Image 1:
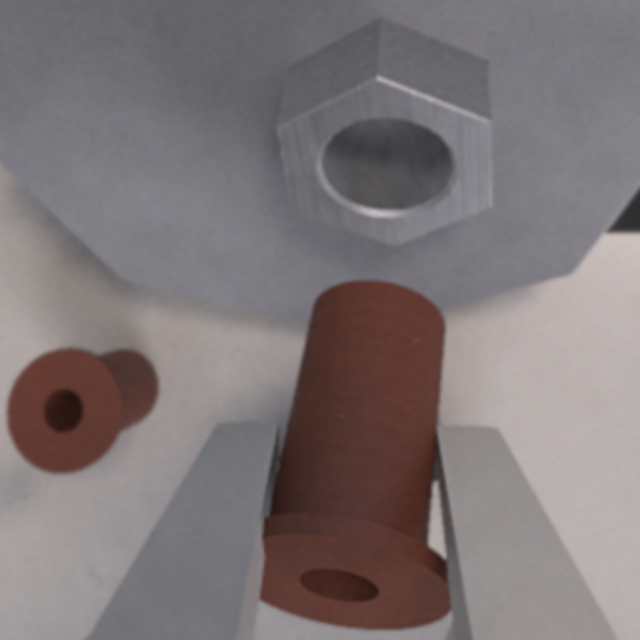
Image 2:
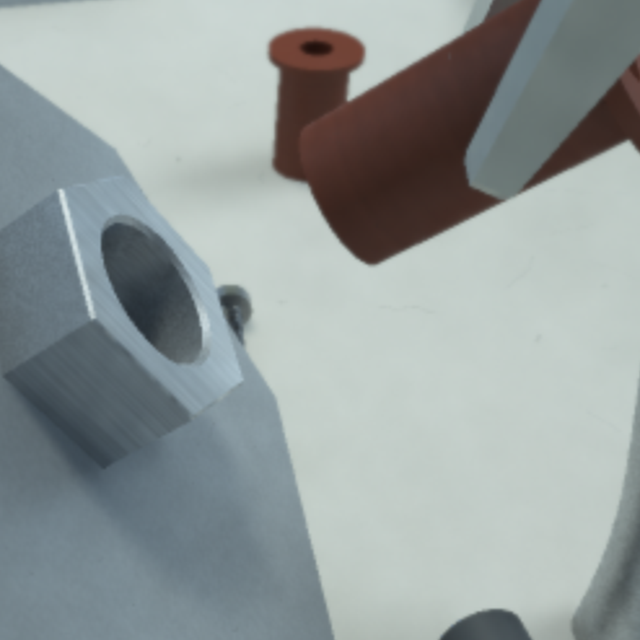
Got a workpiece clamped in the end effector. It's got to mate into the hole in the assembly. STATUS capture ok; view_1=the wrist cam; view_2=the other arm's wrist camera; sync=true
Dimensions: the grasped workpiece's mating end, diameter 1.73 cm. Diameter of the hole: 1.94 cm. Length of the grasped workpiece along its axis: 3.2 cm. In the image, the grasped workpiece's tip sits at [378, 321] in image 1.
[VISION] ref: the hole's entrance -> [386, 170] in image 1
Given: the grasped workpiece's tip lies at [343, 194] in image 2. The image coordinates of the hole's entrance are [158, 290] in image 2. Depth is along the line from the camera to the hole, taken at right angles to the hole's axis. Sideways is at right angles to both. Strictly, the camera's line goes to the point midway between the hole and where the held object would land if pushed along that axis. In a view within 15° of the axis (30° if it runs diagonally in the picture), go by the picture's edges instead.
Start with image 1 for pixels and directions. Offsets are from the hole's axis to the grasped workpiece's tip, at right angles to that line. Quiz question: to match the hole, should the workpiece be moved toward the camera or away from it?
Toward it
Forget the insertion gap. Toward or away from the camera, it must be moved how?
Toward the camera
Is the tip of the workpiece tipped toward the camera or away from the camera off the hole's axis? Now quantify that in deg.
1° toward
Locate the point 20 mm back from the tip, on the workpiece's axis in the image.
[355, 473]
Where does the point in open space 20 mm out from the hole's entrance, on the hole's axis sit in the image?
[381, 279]
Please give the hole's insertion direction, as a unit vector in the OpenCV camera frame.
[0.06, -0.64, 0.76]
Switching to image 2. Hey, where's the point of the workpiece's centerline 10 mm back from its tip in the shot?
[423, 151]
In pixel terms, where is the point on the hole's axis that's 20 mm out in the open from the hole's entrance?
[294, 205]
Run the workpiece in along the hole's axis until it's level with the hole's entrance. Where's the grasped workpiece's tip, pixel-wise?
[167, 302]
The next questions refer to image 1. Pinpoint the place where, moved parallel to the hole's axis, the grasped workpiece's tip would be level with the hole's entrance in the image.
[385, 179]
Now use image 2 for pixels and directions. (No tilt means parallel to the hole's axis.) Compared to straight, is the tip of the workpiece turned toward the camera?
No
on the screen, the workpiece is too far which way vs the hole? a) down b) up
a
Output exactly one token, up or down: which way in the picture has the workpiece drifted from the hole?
down
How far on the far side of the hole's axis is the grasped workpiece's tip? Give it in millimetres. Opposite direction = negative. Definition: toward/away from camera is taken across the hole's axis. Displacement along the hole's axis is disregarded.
+0.6
